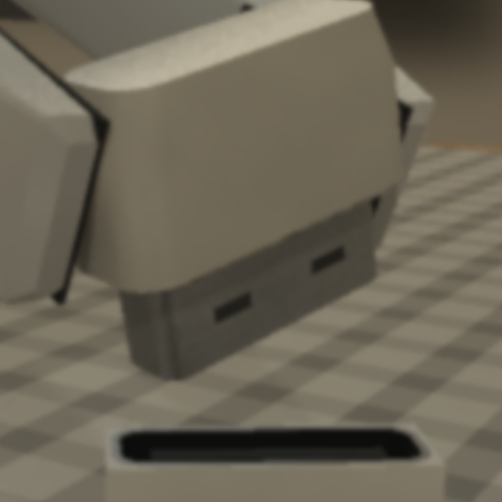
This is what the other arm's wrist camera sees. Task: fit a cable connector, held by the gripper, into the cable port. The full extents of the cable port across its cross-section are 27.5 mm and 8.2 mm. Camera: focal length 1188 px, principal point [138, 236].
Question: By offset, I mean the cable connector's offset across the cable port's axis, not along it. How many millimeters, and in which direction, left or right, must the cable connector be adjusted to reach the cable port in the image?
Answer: 1.1 mm, right
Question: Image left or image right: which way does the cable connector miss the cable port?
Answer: Image left
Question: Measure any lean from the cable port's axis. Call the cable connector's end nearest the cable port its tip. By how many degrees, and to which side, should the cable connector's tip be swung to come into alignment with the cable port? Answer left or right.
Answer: 7.5 degrees, left
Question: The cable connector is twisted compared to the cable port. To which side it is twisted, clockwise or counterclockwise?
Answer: Counterclockwise
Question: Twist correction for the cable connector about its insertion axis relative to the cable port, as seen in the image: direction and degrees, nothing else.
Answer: clockwise 34.3°
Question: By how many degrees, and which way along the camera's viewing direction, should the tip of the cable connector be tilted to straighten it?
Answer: 12.4° toward the camera
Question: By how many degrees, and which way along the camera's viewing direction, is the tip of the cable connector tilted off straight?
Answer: 12.4° away from the camera
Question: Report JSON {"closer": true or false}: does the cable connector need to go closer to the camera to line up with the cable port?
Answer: {"closer": true}
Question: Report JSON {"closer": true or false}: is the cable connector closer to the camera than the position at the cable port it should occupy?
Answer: {"closer": false}
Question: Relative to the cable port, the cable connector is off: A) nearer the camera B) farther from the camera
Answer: B
